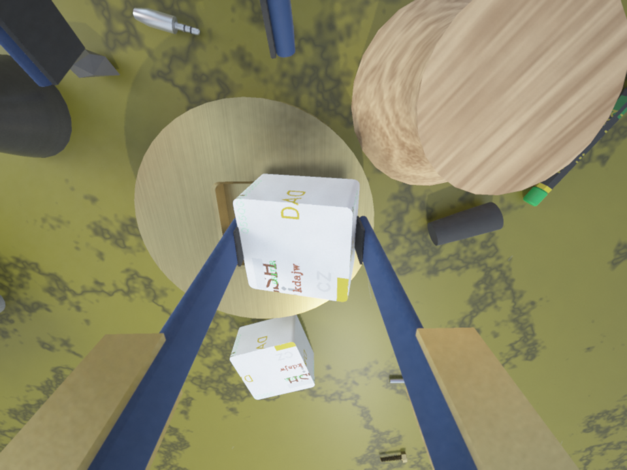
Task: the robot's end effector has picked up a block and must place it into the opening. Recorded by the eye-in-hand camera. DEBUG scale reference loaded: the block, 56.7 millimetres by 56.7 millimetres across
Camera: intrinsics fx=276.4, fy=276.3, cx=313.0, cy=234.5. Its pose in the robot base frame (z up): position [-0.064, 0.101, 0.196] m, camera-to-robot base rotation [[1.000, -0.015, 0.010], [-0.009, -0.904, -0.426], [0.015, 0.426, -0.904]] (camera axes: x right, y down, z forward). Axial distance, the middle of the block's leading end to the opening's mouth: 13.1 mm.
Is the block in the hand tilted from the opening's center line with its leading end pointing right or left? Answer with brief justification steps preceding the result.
Leading end at [309, 221]
30 mm back along its center line: [295, 249]
If it were straight, that would be at [309, 244]
The difference has a component of 12.4 px left
At about 1.96 px/mm, that's 12.4 / 1.96 = 6.3 mm
Its rear end leans asin(6.3 / 30) = 12° that way, so its leading end points right
Answer: right
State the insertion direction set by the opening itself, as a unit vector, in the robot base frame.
[0.00, 0.00, -1.00]
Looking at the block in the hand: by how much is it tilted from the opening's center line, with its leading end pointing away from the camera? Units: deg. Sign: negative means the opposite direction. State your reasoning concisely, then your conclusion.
Leading end at [309, 221]
30 mm back along its center line: [295, 249]
If it were straight, that would be at [309, 244]
The difference has a component of 9.0 px farther from the camera
At about 1.75 px/mm, that's 9.0 / 1.75 = 5.1 mm
Its rear end leans asin(5.1 / 30) = 10° that way, so its leading end points closer to the camera
Answer: -10
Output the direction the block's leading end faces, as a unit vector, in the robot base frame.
[0.24, 0.12, -0.96]
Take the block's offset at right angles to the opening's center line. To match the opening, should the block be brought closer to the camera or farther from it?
Farther
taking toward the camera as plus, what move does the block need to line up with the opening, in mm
-15.8 mm
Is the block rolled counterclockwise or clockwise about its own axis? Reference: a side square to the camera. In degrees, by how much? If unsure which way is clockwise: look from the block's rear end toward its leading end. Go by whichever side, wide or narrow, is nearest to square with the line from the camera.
counterclockwise, 24°
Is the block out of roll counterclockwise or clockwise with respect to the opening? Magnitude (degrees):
0°
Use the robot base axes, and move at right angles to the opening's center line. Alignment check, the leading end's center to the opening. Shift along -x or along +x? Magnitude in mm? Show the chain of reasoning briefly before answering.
Move right ≈ -26.5 mm, along [0.98, -0.22, 0.00]
Move farther from the camera ≈ 15.8 mm, along [-0.22, -0.98, 0.00]
x: -26.5 × 0.98 + 15.8 × -0.22 = -29.4 mm
Answer: -x, 29.4 mm
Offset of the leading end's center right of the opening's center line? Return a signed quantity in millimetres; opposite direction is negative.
26.5
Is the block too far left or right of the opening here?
right
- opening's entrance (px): [265, 228]
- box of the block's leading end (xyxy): [259, 173, 360, 264]
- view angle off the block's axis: 33°
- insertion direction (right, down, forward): [-0.02, -0.43, 0.90]
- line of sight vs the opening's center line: 25°
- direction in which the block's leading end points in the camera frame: [0.23, -0.52, 0.82]
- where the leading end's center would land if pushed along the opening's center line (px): [309, 213]
